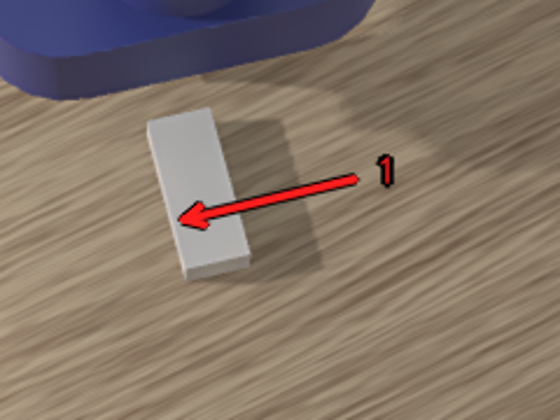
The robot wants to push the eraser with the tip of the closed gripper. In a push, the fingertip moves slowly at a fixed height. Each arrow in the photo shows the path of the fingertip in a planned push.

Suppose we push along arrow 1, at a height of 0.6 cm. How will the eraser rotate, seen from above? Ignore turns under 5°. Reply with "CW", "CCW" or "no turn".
CW
